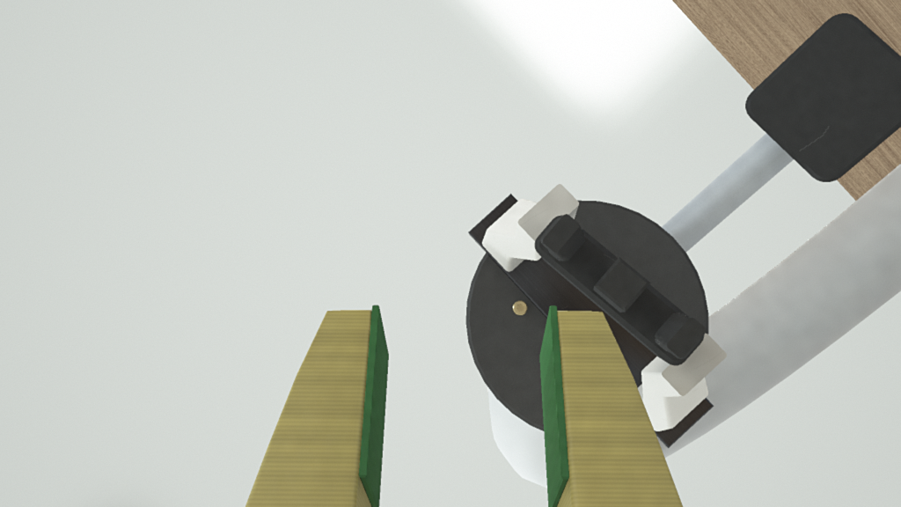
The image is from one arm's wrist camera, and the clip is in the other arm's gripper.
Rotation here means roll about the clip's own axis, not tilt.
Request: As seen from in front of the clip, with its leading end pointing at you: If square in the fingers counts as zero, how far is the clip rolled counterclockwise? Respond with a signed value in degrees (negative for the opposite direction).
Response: 6
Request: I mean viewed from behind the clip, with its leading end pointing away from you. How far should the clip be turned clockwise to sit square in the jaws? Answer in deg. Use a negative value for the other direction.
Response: -6
